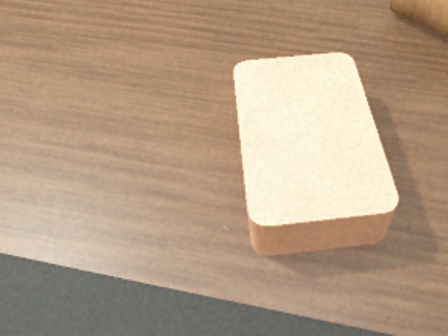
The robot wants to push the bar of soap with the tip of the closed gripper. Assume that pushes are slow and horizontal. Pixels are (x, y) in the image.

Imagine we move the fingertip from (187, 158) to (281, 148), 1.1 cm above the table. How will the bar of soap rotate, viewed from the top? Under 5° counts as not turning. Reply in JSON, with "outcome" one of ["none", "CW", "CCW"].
{"outcome": "none"}
